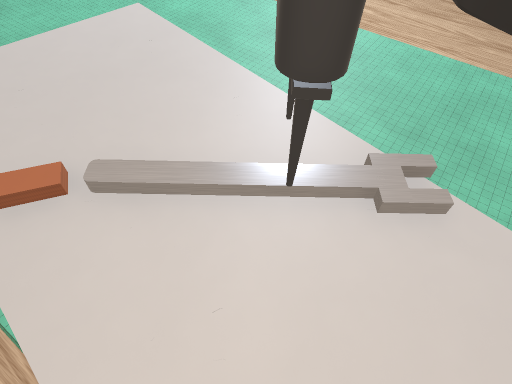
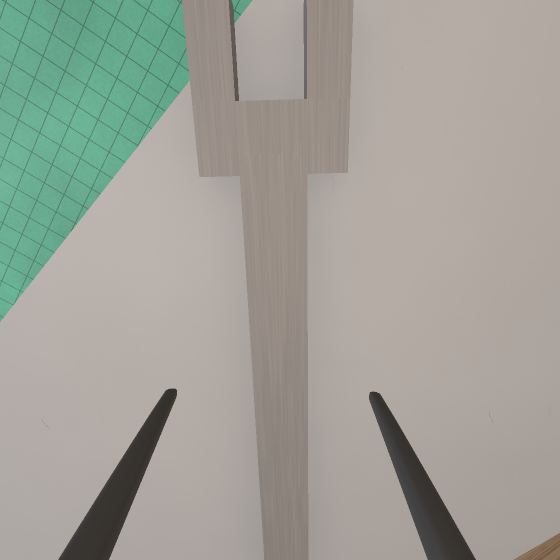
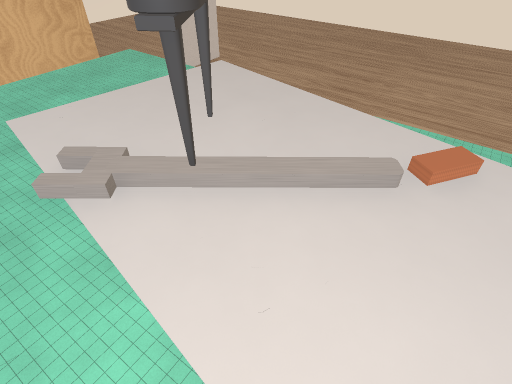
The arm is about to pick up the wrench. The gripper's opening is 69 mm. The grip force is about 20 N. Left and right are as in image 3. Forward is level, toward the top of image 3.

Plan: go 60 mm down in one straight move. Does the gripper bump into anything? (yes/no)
yes
